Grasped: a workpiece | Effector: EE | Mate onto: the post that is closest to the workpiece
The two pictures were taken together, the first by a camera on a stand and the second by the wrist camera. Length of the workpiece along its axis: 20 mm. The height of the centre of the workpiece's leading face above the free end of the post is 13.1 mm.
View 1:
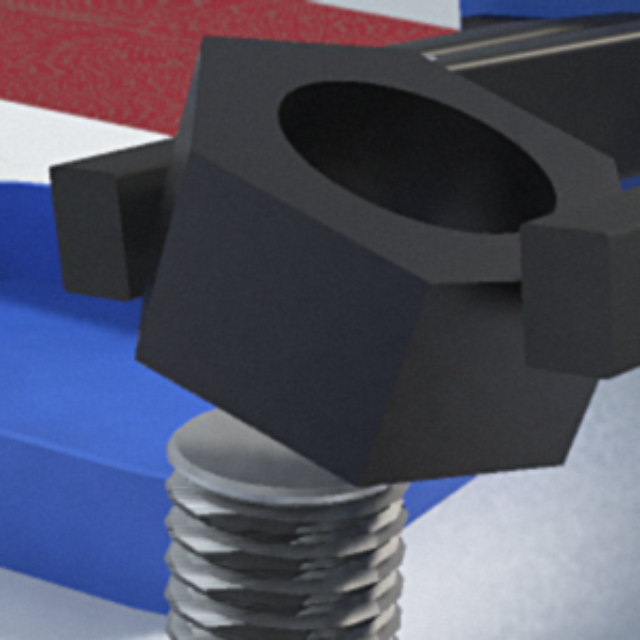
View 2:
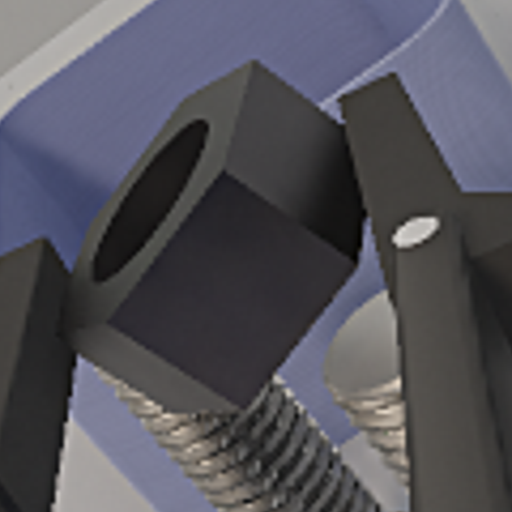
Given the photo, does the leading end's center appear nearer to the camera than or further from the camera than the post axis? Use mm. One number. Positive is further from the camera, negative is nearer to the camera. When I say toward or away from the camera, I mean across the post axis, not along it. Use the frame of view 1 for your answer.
-9

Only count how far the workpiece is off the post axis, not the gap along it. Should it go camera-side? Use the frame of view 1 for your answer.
No.

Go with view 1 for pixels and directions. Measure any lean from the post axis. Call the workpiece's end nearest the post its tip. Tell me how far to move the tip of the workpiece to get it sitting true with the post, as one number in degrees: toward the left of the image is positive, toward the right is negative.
-13.7°

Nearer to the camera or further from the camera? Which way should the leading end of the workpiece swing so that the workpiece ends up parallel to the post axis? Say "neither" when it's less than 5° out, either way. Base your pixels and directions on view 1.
Nearer

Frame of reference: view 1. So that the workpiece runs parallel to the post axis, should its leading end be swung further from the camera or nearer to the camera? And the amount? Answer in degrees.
Nearer, 10.9°

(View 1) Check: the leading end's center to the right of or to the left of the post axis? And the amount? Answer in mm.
Right, 6 mm
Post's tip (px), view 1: (289, 443)
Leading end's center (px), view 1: (354, 350)
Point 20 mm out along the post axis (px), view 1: (295, 244)
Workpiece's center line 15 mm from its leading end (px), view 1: (401, 209)
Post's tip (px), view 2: (393, 330)
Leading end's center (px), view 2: (273, 285)
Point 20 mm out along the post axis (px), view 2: (310, 218)
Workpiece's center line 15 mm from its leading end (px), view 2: (182, 223)
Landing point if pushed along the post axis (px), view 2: (327, 355)
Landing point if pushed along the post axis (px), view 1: (348, 481)
